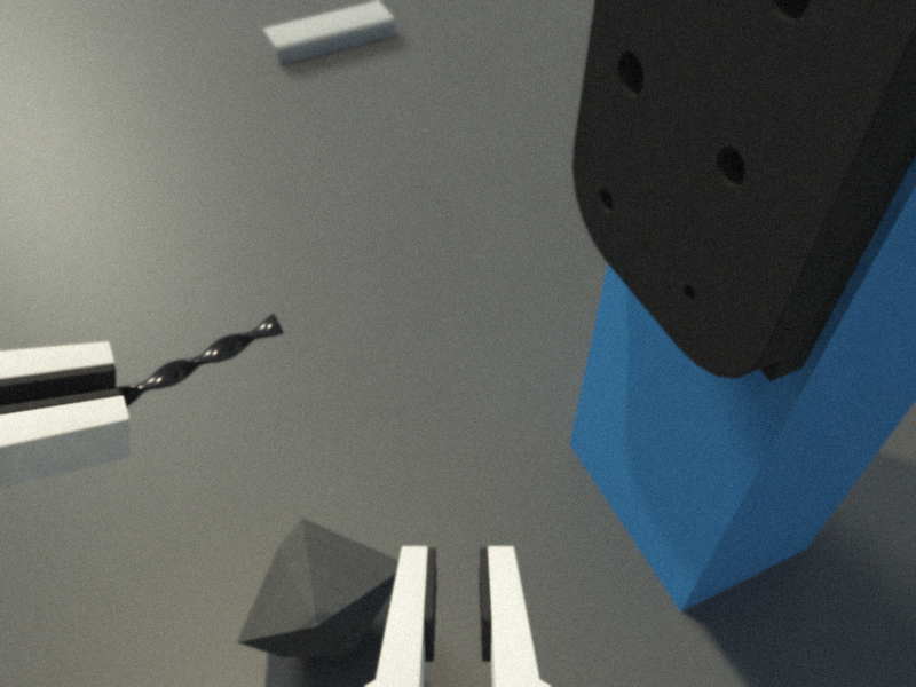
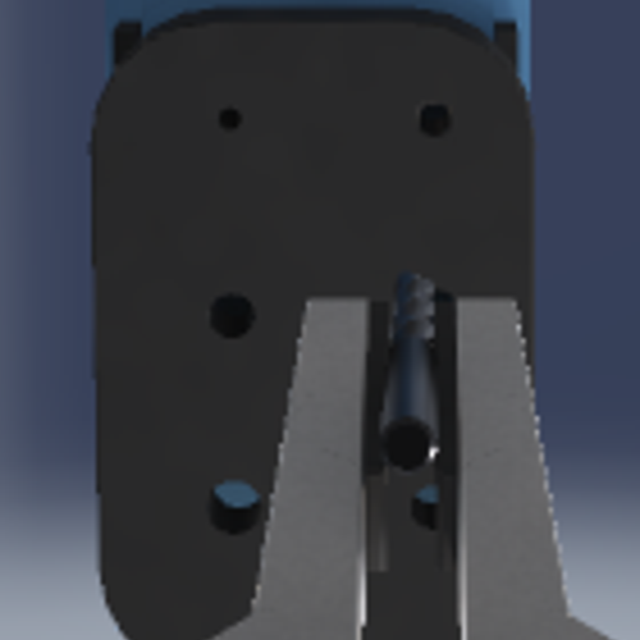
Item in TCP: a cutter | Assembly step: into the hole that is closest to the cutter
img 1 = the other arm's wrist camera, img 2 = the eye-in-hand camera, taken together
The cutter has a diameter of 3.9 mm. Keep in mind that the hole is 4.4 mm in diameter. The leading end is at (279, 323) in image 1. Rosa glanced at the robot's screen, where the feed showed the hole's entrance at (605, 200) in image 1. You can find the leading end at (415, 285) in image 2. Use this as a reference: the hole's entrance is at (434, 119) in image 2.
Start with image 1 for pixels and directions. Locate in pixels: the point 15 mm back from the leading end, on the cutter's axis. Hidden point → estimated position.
(195, 362)

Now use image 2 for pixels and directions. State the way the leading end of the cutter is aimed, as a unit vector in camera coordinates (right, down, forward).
[0.01, 0.06, 1.00]

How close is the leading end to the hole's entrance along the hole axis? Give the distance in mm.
65.7 mm

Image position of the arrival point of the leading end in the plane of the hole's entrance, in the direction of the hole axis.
(414, 106)

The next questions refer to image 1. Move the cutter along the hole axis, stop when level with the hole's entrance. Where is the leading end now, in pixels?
(611, 215)

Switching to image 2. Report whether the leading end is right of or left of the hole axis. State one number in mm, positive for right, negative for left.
-2.5

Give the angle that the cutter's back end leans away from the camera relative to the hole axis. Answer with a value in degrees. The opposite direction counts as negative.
-10

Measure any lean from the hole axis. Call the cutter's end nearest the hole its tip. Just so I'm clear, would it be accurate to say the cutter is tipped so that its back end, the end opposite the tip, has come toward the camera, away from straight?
Yes

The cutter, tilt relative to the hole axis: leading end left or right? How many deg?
0°

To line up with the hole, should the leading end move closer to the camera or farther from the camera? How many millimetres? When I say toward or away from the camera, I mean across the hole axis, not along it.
1.8 mm farther

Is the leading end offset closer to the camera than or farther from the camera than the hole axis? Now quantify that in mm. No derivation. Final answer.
1.8 mm closer
